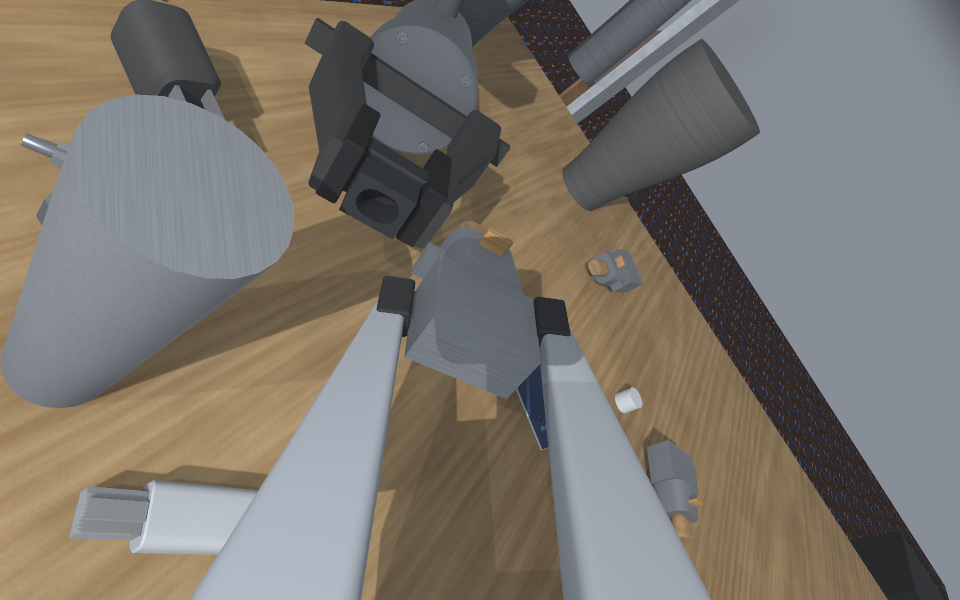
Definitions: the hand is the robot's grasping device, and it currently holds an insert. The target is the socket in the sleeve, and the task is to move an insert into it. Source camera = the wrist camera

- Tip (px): (474, 234)
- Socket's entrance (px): (377, 206)
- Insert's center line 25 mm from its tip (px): (473, 281)
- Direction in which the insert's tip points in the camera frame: [0.00, -0.63, 0.78]
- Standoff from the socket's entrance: 2.3 mm
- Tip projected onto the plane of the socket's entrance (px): (474, 231)
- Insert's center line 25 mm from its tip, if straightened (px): (473, 278)
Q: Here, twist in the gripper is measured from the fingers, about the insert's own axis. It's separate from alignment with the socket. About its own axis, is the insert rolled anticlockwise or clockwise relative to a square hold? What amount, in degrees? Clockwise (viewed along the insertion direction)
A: 21 degrees clockwise
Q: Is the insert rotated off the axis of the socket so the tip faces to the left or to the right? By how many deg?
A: 1 degree left
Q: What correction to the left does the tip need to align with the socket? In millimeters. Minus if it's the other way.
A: +32.1
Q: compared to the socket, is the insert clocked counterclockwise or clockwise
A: counterclockwise
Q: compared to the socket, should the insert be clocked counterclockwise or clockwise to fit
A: clockwise
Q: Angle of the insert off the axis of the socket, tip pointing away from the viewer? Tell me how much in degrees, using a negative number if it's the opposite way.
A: -2
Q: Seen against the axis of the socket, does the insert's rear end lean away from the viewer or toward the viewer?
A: Away
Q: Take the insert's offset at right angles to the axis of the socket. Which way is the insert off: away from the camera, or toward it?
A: away
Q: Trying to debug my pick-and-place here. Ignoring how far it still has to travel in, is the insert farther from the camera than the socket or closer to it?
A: Farther
